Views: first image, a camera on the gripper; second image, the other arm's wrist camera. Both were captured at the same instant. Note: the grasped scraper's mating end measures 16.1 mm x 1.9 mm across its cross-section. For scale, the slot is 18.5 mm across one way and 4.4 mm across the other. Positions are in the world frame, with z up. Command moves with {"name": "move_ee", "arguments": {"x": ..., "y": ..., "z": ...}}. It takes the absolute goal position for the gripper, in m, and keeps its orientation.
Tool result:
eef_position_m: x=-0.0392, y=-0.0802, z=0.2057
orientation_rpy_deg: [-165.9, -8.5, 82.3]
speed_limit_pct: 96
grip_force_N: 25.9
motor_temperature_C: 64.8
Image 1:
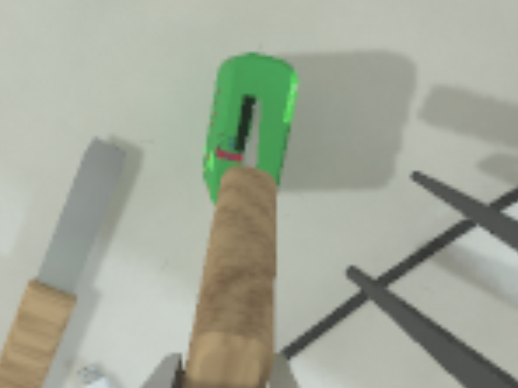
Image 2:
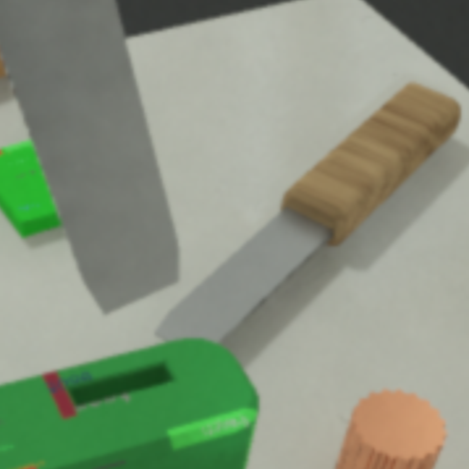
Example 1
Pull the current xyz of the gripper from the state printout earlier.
x=-0.0392, y=-0.0802, z=0.2057
